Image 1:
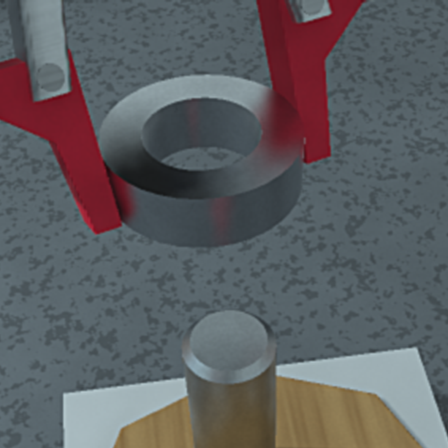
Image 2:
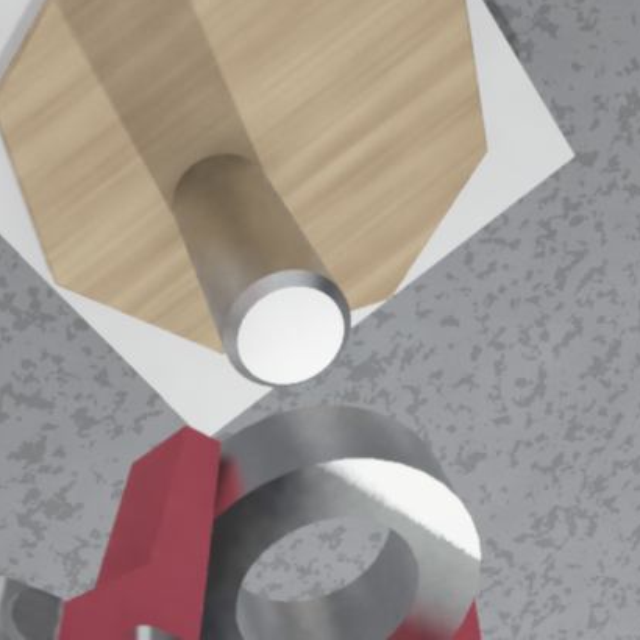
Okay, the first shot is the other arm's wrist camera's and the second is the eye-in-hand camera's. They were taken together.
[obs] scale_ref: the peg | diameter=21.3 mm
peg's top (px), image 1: (228, 339)
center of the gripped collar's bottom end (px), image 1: (204, 182)
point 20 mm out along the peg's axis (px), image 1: (224, 277)
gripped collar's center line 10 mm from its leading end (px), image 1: (201, 138)
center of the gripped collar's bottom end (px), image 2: (308, 531)
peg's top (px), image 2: (291, 335)
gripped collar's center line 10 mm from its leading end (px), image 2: (326, 586)
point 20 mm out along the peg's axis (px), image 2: (325, 403)
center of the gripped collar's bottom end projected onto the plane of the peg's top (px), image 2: (248, 382)
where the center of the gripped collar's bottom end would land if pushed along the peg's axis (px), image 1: (213, 307)

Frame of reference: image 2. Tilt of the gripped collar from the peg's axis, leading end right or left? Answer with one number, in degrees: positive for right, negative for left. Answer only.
2

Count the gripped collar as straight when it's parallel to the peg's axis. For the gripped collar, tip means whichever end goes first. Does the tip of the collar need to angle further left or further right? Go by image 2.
Further left

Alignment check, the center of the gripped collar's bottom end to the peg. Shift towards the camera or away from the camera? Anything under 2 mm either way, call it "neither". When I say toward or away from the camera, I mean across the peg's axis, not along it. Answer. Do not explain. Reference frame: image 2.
towards

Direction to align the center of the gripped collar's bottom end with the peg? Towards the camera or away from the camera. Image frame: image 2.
towards

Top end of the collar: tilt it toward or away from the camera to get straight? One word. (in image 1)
toward

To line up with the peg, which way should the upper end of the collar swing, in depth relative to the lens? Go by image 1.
Toward the lens
